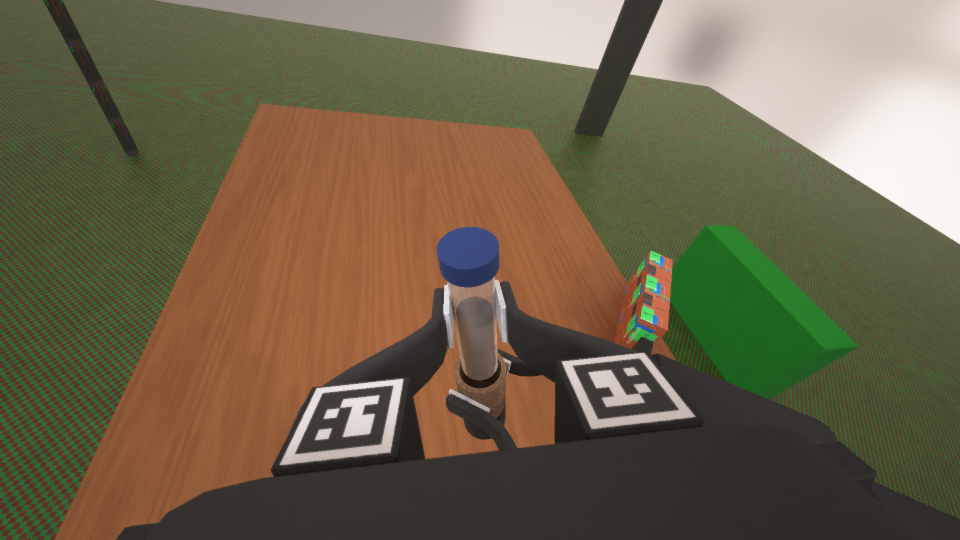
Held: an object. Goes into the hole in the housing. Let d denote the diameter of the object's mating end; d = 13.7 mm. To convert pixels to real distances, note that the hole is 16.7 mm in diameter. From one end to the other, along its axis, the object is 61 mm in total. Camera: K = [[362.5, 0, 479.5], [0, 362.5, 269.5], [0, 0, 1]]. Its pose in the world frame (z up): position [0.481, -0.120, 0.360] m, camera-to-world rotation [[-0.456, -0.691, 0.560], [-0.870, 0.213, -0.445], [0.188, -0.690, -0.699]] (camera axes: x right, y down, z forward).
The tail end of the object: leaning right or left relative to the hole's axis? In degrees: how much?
0°

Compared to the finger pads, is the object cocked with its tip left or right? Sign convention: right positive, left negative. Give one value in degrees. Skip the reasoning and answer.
+1

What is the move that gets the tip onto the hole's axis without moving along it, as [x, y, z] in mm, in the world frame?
[1.2, -0.4, 0.0]

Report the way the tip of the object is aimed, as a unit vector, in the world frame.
[-0.10, -0.22, -0.97]

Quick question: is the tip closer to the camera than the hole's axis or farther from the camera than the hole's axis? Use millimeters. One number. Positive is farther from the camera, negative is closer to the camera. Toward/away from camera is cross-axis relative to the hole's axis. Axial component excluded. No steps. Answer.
-1

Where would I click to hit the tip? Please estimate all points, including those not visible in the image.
[480, 365]

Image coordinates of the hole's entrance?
[480, 368]

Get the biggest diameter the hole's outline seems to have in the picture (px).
42 px

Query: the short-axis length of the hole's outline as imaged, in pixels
38 px

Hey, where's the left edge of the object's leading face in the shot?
[464, 366]

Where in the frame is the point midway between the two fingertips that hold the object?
[473, 298]

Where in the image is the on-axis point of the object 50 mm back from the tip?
[470, 276]

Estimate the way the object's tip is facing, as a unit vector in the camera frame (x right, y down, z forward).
[0.05, 0.69, 0.72]

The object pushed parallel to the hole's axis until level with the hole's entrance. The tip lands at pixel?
[480, 371]
